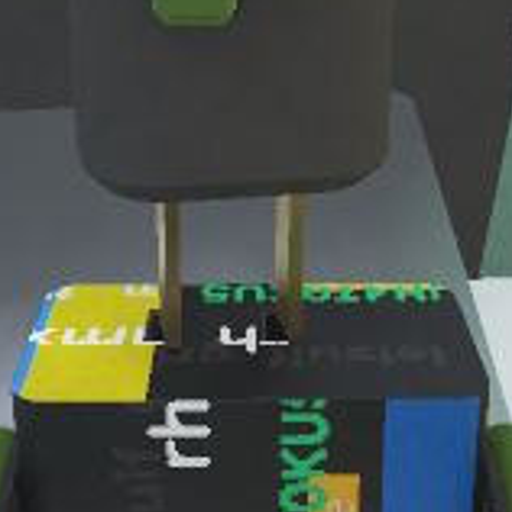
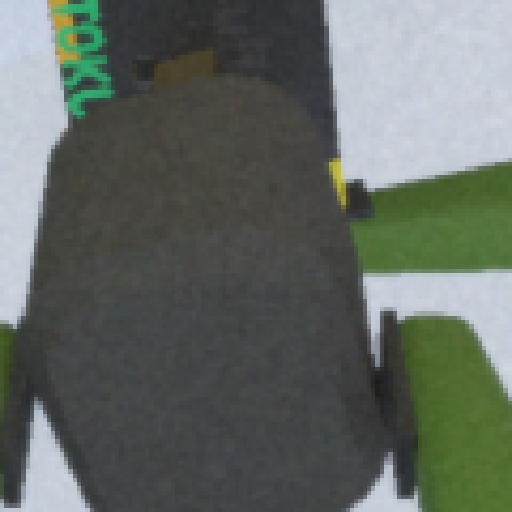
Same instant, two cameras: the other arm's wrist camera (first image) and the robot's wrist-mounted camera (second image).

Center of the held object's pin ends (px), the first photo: (230, 332)
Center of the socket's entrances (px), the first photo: (219, 324)
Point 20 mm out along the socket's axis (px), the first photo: (217, 150)
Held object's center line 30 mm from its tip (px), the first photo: (228, 58)
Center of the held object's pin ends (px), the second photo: (205, 111)
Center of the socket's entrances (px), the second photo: (177, 122)
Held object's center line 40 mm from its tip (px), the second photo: (207, 362)
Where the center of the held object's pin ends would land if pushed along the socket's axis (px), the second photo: (205, 109)
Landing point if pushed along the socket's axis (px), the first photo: (230, 337)
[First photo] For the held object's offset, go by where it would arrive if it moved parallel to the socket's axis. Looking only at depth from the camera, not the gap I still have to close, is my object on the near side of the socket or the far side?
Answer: It's on the near side.
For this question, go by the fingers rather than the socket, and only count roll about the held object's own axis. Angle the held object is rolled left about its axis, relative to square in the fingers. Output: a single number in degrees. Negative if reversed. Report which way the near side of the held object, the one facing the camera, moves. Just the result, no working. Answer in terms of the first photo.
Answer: -17.2
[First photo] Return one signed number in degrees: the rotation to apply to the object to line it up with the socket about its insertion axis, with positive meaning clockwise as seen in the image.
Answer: 10.8
